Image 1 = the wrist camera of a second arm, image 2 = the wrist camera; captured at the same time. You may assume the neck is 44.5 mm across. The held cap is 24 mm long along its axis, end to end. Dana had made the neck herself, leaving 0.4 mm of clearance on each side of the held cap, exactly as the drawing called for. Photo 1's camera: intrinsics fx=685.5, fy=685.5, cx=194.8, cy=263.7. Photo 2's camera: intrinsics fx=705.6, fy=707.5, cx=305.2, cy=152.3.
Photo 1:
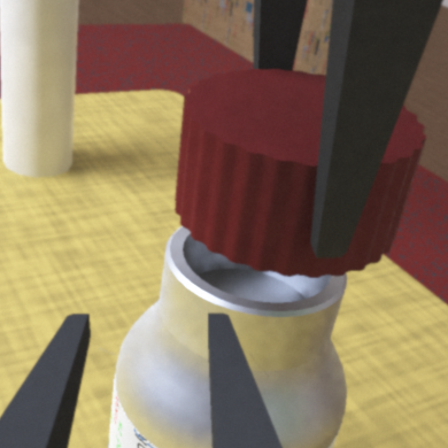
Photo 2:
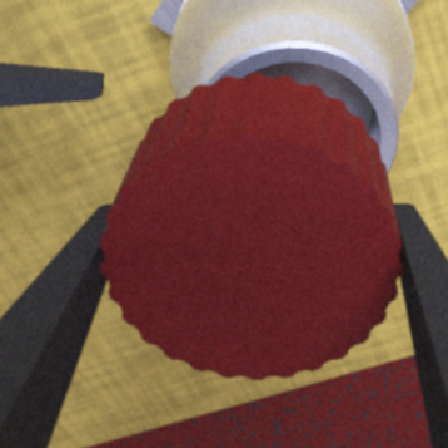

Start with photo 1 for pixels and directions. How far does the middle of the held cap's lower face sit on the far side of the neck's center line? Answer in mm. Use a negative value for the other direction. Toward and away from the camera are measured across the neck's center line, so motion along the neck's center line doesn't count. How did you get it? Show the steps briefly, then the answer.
Photo 1: leading end at [284, 212], neck at [257, 257]
Photo 2: leading end at [260, 192], neck at [294, 142]
Let g be the gap along the axis, d the offset away from photo 1's camera, and s the offset to the right in photo 1
s ≈ 3.8 mm
In photo 1 it looks 10.9 mm out along the axis: 0.85 g + 0.52 d - 0.01 s = 10.9
In photo 2 it looks -6.8 mm across the axis (right is positive): 0.94 d - 0.35 s = -6.8
Solving: g = 16.4 mm, d = -5.8 mm
So: -5.8
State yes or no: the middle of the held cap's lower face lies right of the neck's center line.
Yes
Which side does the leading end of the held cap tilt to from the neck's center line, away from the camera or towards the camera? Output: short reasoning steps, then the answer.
If it were straight, the held cap would be seen about 63° from end-on
It's seen about 60° from end-on
Its back end leans 63 - 60 = 3° towards the camera, so its leading end points away from the camera
So: Away
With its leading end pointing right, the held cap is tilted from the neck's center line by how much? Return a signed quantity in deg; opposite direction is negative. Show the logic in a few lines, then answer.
Leading end at [284, 212]
20 mm back along its center line: [300, 128]
If it were straight, that would be at [303, 128]
The difference has a component of 2.9 px left
At about 4.89 px/mm, that's 2.9 / 4.89 = 0.6 mm
Its back end leans asin(0.6 / 20) = 2° that way, so its leading end points right
So: 2
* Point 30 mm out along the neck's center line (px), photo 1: [281, 142]
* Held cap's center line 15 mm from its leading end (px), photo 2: [255, 237]
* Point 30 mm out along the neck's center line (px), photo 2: [296, 227]
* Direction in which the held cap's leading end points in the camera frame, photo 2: [0.00, -0.47, 0.88]
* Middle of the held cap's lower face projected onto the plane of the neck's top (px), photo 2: [262, 149]
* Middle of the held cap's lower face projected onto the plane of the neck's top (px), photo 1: [269, 273]
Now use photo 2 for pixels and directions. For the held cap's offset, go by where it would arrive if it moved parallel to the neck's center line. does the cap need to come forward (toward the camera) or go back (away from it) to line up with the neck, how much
forward, 1.8 mm
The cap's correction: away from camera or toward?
Toward the camera.
